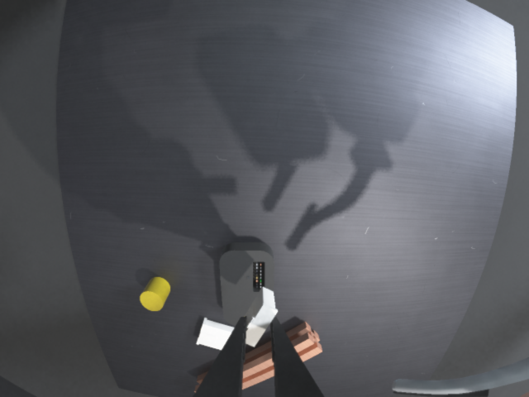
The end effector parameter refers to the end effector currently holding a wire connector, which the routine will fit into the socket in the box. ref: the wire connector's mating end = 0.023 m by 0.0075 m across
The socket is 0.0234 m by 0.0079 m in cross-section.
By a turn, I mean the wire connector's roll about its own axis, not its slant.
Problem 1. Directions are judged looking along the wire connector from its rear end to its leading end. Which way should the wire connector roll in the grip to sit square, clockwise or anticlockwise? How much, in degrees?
anticlockwise, 28°
